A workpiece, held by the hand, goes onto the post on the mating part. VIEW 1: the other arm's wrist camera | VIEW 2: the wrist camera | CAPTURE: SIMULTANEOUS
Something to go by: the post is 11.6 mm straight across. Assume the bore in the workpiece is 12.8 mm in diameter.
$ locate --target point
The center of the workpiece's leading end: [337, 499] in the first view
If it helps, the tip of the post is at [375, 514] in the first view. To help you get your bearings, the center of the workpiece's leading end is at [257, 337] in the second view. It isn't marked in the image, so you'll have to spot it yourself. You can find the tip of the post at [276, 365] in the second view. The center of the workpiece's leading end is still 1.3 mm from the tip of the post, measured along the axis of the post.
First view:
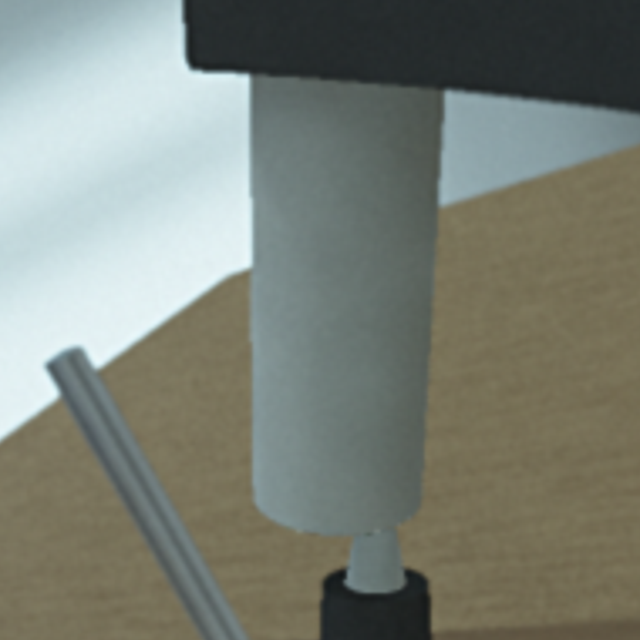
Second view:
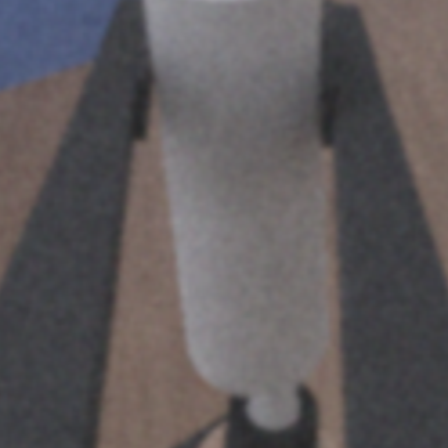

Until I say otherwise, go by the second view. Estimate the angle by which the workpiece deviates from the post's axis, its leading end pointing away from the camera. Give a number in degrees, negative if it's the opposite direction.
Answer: 8
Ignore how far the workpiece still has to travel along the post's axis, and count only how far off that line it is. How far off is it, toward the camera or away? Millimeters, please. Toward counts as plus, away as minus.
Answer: -2.8 mm
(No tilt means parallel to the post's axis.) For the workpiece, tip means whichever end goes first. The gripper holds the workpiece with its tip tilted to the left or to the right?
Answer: The tip is tilted to the right.
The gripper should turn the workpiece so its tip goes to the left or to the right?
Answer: So the tip goes to the left.
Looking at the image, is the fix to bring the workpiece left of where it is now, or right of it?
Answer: The fix is to bring it right.
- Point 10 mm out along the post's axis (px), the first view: [375, 410]
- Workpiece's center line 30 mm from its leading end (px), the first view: [345, 177]
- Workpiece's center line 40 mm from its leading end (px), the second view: [238, 82]
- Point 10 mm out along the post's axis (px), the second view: [280, 300]
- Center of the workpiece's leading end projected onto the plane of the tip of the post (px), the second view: [257, 345]
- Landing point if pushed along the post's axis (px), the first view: [337, 512]
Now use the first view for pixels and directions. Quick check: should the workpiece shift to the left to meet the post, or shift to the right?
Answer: It should shift to the right.
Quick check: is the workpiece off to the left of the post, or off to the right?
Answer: It's off to the left.
